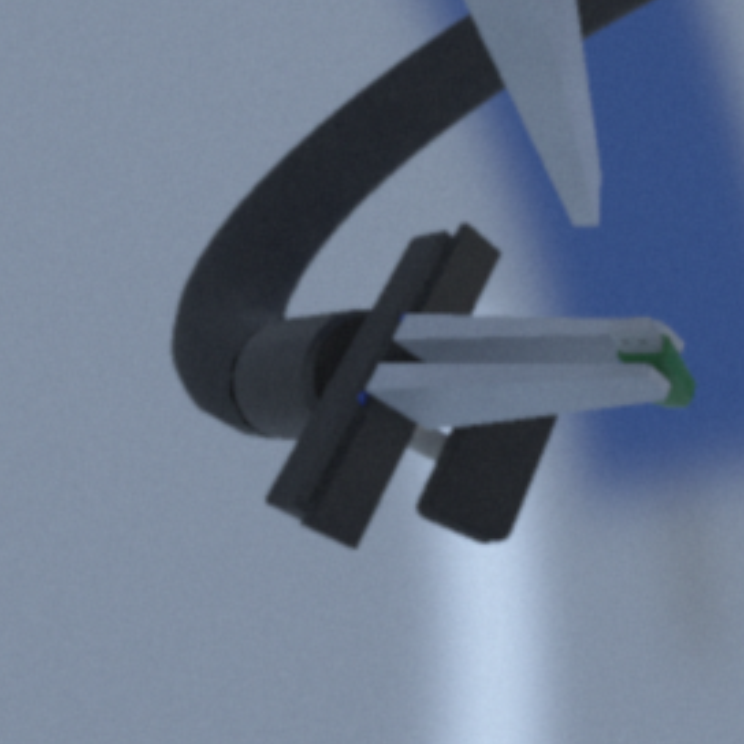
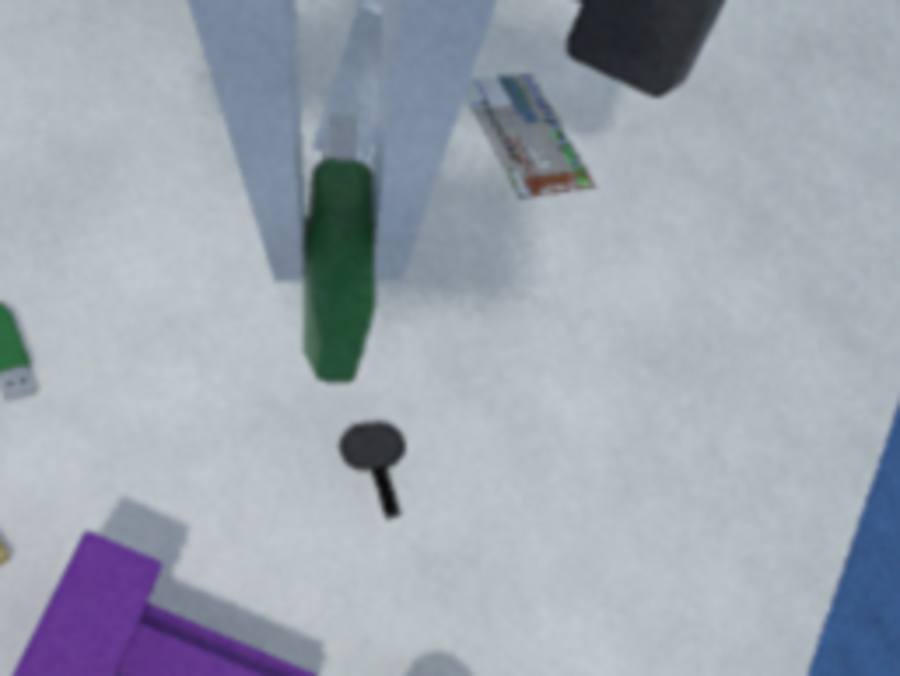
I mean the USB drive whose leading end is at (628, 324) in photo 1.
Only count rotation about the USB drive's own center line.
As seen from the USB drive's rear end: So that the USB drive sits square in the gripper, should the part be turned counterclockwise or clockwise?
Counterclockwise
